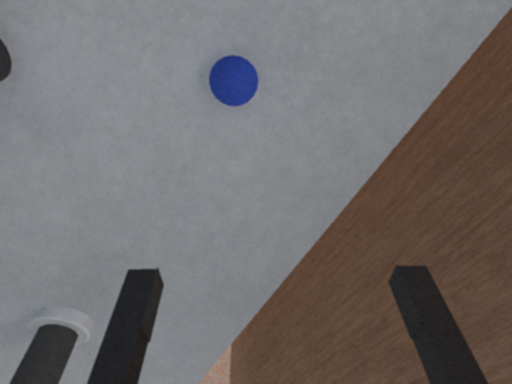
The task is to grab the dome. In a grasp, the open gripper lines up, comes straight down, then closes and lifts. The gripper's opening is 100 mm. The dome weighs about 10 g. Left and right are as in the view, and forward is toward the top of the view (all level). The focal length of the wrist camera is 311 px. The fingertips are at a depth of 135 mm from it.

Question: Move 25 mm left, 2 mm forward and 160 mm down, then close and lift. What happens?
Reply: It slips out as the fingers close.

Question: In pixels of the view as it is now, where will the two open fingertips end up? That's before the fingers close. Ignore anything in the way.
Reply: [173, 109] and [295, 108]

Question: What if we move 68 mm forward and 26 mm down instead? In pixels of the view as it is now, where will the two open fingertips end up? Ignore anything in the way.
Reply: [140, 100] and [419, 98]

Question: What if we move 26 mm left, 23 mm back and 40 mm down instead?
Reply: [139, 242] and [312, 239]

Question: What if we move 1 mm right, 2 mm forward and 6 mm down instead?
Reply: [165, 261] and [389, 258]

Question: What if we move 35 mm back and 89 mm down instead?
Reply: [197, 201] and [335, 199]

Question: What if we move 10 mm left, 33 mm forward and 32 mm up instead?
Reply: [77, 303] and [427, 299]

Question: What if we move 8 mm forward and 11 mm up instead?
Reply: [151, 286] and [407, 283]

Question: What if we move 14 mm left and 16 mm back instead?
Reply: [137, 297] and [351, 294]

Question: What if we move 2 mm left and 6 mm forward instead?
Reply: [153, 268] and [390, 265]
